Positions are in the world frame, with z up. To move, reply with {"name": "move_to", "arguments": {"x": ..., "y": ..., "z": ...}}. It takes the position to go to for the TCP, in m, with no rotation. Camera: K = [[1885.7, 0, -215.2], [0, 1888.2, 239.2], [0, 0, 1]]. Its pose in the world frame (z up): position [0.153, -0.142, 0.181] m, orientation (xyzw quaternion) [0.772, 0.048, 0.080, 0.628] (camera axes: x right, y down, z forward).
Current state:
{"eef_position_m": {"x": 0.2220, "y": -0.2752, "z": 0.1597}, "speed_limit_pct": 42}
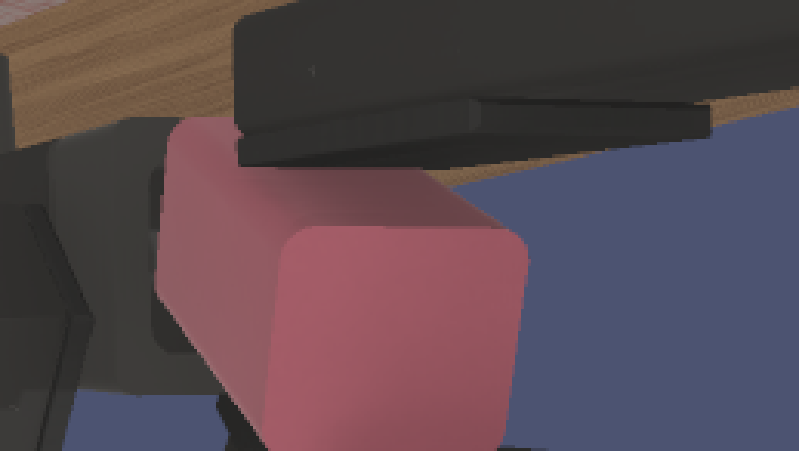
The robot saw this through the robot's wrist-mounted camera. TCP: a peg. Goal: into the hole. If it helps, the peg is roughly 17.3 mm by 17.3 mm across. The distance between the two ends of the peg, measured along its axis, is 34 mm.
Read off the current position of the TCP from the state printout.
{"x": 0.2220, "y": -0.2752, "z": 0.1597}
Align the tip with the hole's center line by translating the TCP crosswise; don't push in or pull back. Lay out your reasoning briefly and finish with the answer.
Now at {"x": 0.2220, "y": -0.2752, "z": 0.1597}
Move by {"x": 0.0016, "y": -0.0006, "z": 0.0033}
x: 0.2220 + 0.0016 = 0.2236
y: -0.2752 - 0.0006 = -0.2758
z: 0.1597 + 0.0033 = 0.1630
Answer: {"name": "move_to", "arguments": {"x": 0.2236, "y": -0.2758, "z": 0.1630}}
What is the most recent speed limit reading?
42%
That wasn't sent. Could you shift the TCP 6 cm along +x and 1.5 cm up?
{"name": "move_to", "arguments": {"x": 0.2820, "y": -0.2752, "z": 0.1747}}
